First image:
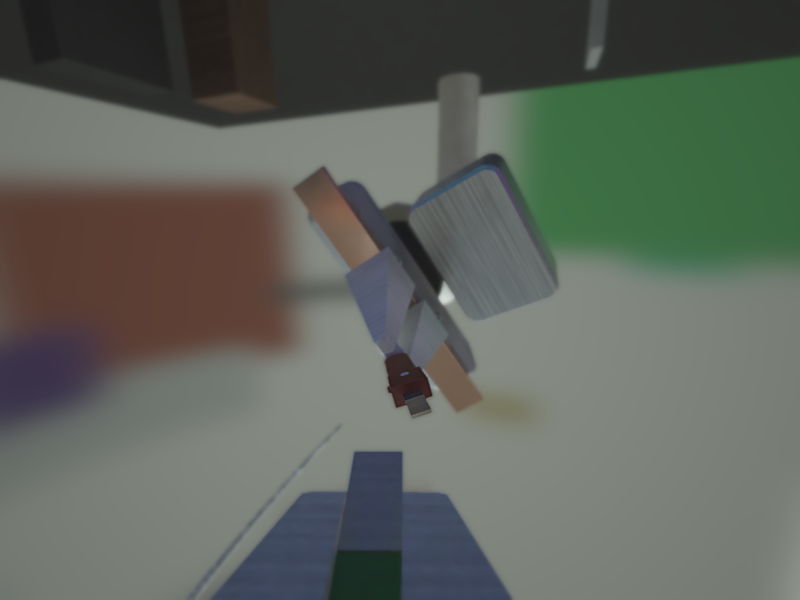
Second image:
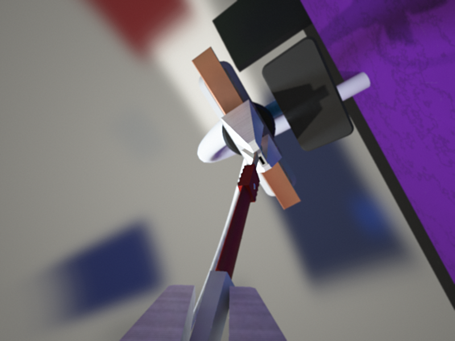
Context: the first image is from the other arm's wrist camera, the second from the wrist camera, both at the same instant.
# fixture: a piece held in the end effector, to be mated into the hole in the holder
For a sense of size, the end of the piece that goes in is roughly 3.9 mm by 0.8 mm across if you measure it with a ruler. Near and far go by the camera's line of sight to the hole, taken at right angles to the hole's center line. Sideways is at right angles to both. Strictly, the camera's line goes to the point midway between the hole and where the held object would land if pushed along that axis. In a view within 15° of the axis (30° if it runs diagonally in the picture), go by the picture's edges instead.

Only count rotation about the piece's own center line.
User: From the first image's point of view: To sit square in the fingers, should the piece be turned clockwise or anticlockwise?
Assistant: Anticlockwise

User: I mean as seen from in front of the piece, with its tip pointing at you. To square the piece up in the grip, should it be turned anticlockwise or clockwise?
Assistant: Anticlockwise

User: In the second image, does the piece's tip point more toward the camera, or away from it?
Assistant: Away

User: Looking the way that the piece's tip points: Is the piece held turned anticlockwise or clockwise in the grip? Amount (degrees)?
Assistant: Anticlockwise, 19°

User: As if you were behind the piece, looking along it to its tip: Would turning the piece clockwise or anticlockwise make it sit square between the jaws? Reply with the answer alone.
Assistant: Clockwise
